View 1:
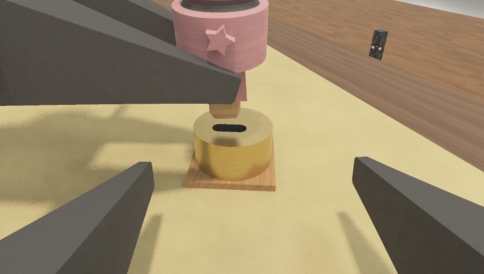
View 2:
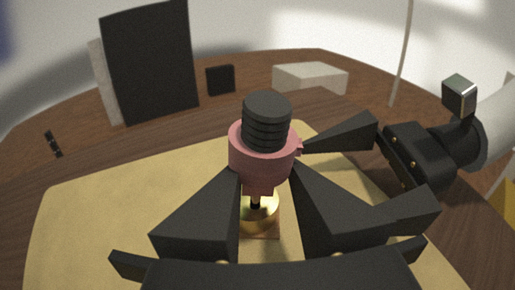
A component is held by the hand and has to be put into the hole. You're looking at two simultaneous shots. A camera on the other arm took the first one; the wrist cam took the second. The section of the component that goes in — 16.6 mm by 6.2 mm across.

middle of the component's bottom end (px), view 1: (225, 116)
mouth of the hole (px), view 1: (229, 127)
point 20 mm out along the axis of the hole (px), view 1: (229, 94)
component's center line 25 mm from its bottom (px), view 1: (223, 73)
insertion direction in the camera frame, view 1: [-0.01, 0.85, 0.53]
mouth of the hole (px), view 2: (255, 200)
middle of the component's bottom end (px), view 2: (255, 196)
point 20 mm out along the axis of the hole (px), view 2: (255, 183)
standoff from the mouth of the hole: 7.3 mm
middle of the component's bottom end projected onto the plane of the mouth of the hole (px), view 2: (255, 202)
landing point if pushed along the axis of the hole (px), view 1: (225, 127)

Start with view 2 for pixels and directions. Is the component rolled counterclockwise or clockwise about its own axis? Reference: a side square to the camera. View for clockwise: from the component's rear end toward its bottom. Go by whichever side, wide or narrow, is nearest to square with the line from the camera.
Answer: counterclockwise

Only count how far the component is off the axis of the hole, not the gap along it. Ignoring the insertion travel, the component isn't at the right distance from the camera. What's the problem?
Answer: It's too close to the camera.

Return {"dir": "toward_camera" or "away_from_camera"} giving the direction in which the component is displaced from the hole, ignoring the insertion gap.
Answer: {"dir": "toward_camera"}

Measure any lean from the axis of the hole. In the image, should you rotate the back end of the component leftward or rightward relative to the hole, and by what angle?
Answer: Leftward, 6°

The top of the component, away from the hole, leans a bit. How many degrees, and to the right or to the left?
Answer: 6° to the right

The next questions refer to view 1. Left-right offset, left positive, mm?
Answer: 2.2 mm

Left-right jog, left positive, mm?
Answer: -2.2 mm
